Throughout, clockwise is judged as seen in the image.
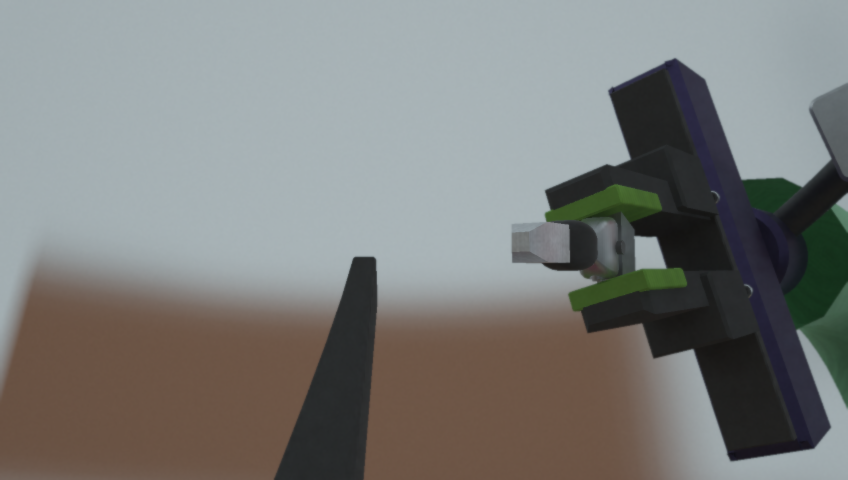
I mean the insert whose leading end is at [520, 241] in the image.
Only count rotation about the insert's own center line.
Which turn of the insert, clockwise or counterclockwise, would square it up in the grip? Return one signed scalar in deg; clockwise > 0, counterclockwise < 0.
-16
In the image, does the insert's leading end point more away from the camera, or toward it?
Toward
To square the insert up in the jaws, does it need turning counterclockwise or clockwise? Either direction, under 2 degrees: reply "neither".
Counterclockwise
